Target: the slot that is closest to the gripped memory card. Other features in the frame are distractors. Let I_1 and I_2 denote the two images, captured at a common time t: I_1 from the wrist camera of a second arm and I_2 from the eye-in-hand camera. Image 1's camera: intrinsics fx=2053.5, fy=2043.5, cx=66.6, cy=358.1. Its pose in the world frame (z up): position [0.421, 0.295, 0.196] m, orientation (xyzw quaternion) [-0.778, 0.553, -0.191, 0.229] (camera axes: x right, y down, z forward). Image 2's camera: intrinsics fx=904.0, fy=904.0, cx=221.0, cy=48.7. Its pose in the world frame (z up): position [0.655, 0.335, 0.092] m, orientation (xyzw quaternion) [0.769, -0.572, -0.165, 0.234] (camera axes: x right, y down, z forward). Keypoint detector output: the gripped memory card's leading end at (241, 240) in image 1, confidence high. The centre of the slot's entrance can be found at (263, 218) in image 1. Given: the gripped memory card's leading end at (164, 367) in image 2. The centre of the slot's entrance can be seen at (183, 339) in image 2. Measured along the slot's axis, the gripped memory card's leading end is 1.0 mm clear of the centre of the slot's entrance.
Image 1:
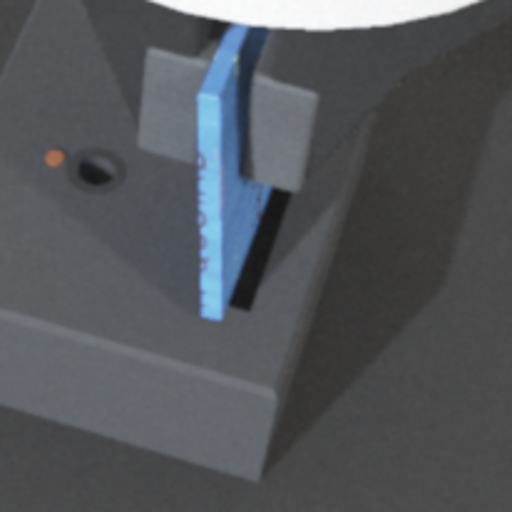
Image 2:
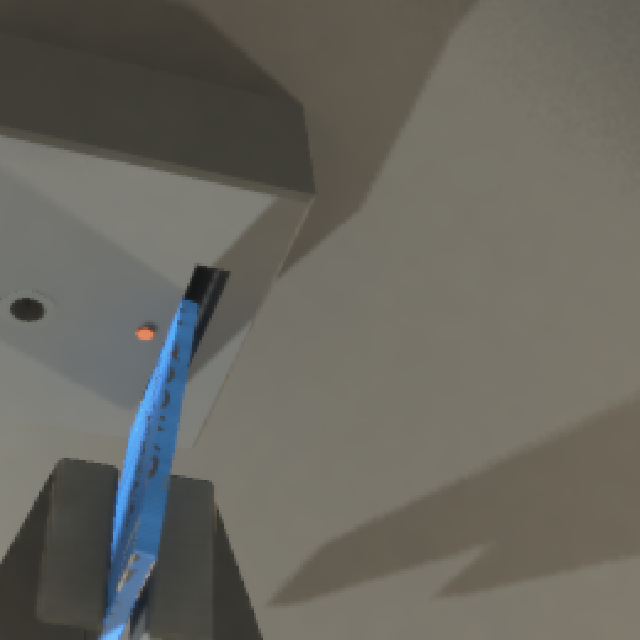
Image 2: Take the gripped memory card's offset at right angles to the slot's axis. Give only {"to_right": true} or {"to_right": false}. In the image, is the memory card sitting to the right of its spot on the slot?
{"to_right": false}
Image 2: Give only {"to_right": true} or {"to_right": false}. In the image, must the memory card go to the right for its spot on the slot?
{"to_right": true}
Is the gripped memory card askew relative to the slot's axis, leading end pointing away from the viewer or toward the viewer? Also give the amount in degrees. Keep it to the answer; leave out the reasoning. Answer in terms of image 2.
5° away
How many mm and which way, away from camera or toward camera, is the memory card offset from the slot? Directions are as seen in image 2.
4 mm away from the camera.
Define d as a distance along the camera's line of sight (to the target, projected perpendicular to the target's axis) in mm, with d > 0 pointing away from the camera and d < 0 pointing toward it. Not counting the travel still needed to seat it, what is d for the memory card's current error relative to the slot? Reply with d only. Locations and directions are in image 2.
4
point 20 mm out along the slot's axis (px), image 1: (286, 98)
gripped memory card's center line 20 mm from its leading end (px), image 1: (242, 106)
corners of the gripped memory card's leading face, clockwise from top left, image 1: (261, 165), (278, 168), (221, 321), (202, 317)
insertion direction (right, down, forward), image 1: [-0.04, 0.57, 0.82]
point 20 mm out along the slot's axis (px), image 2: (180, 493)
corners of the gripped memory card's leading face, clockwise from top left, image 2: (182, 297), (198, 302), (147, 429), (132, 425)
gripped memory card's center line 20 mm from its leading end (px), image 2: (135, 511)
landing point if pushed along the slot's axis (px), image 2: (164, 360)
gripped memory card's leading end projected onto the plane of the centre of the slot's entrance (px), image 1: (240, 245)
